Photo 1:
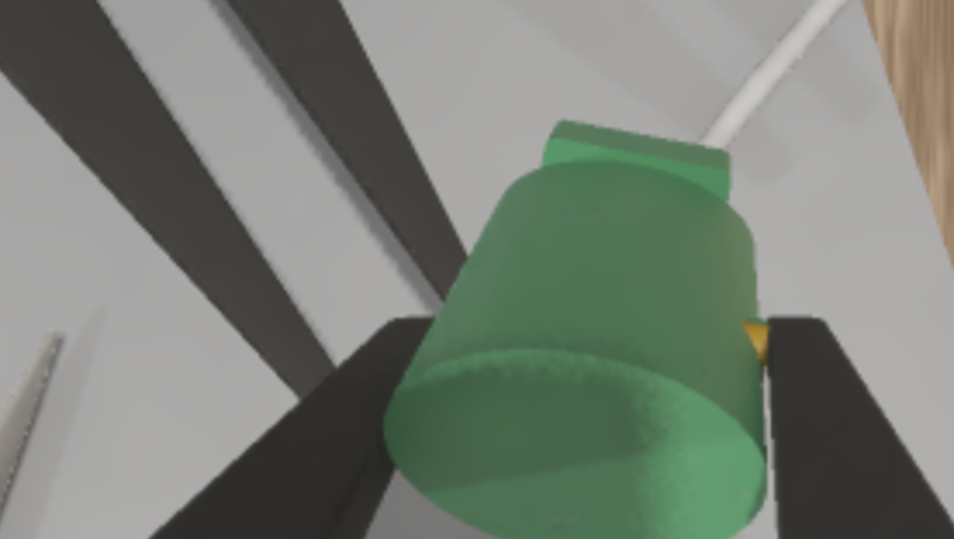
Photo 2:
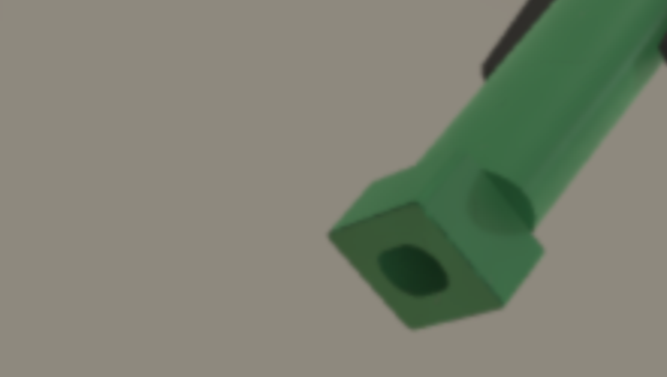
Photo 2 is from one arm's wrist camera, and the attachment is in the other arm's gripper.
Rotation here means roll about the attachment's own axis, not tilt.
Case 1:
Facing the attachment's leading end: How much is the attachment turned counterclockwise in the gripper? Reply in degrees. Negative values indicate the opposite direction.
11

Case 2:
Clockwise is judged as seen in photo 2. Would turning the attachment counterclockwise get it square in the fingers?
No

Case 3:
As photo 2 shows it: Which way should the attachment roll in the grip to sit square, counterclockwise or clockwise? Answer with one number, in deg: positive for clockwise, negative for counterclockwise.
11

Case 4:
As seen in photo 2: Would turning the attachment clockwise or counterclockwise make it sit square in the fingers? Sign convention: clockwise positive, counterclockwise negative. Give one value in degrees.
11
